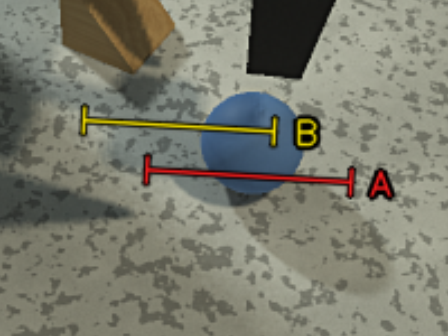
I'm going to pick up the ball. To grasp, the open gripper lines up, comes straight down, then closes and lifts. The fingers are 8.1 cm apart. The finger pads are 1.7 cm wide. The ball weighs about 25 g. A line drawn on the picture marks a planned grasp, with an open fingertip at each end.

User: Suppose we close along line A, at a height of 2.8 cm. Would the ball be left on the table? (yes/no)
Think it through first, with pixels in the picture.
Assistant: Open fingertips: (147, 169) and (351, 182)
Way in: clear.
The fingers overlap it by 0.8 cm from their tips.
They meet a corner or a slope.
That's too steep for friction to hold.
Answer: yes
